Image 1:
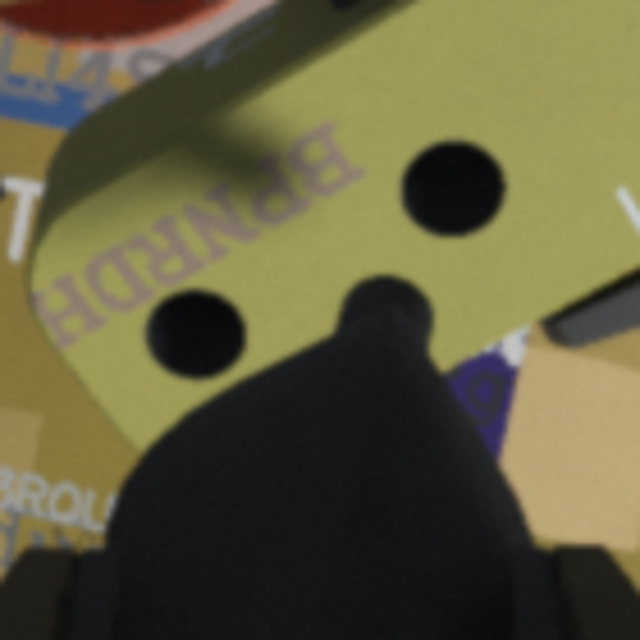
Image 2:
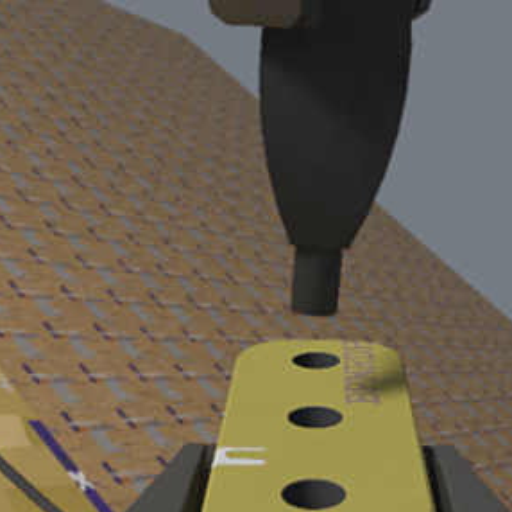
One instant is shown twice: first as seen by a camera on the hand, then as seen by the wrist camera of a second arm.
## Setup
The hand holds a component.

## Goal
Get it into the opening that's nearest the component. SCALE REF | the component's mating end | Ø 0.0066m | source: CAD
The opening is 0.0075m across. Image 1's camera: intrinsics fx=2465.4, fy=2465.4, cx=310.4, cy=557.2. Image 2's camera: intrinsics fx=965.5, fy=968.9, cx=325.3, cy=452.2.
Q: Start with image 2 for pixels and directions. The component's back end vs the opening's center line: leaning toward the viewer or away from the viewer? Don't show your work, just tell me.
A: away

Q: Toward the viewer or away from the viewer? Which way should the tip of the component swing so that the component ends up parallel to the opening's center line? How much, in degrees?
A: away, 7°

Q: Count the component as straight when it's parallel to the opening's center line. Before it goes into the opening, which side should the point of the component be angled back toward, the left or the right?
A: It should be angled back toward the right.

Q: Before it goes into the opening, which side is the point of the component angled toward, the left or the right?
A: It's angled toward the left.

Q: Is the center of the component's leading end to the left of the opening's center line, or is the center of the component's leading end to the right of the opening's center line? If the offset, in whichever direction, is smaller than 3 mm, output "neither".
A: neither

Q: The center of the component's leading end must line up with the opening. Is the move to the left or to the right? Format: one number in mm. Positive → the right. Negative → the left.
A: 0.3

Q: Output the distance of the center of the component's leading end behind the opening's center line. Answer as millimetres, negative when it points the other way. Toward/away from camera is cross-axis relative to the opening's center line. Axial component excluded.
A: 6.2

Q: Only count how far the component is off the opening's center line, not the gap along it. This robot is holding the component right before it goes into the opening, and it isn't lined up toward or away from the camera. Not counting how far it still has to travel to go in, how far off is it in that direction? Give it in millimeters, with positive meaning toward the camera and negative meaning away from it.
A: -6.2 mm
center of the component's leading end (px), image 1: (387, 315)
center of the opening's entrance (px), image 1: (452, 189)
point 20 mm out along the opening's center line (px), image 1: (468, 314)
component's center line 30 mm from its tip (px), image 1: (330, 544)
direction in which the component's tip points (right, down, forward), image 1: [0.14, -0.53, 0.84]
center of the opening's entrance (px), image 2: (315, 417)
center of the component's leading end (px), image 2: (313, 311)
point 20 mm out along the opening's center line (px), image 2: (315, 275)
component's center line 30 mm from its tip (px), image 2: (332, 80)
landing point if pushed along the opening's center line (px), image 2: (313, 399)
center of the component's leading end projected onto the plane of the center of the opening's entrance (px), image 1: (382, 233)
